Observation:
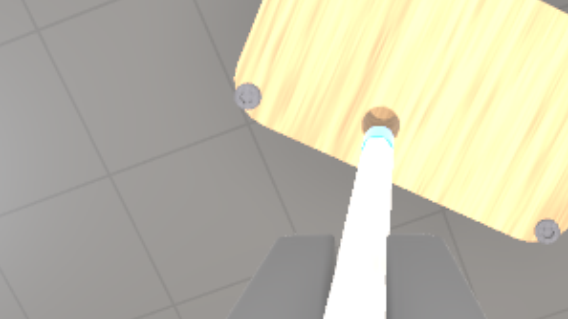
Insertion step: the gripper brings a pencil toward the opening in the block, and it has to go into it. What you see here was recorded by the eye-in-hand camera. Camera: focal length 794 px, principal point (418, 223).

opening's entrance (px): (381, 125)
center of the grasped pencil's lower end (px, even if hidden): (379, 139)
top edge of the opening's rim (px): (380, 107)
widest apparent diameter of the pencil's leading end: 21 px
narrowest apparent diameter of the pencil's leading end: 21 px
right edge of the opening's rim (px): (399, 125)
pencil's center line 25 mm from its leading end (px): (375, 163)
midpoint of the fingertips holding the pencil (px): (361, 251)
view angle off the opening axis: 10°
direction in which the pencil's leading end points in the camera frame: [-0.02, -0.30, 0.96]
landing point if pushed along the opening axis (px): (381, 125)
